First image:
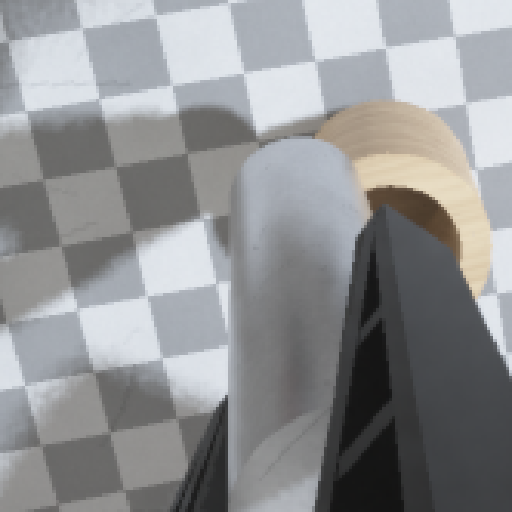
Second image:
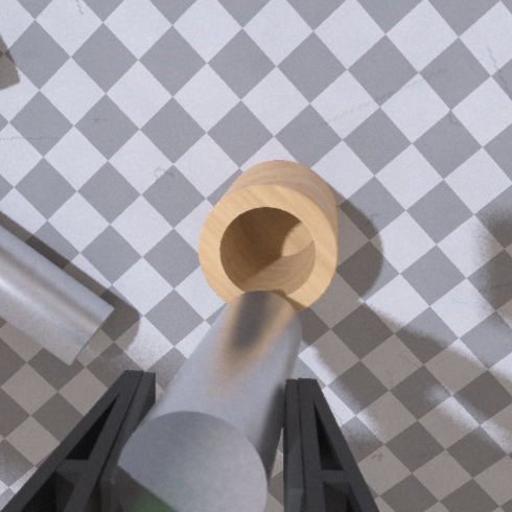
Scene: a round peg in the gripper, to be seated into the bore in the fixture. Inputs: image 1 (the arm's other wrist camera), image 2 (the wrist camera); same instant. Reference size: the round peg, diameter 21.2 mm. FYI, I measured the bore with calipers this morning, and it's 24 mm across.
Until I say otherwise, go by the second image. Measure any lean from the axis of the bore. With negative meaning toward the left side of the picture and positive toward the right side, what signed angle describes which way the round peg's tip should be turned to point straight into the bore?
-3.4°
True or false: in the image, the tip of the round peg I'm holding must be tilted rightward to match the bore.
False
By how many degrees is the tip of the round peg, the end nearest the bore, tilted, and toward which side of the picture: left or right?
3.4° to the right
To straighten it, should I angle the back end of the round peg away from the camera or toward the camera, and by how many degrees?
Away from the camera, 7.8 degrees
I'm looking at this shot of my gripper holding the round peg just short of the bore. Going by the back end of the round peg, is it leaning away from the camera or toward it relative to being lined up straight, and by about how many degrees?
Toward the camera, 7.8°
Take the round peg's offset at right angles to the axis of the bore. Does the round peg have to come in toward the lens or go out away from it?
in
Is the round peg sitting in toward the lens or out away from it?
out
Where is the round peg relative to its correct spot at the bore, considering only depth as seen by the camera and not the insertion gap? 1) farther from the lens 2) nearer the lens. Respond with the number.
1
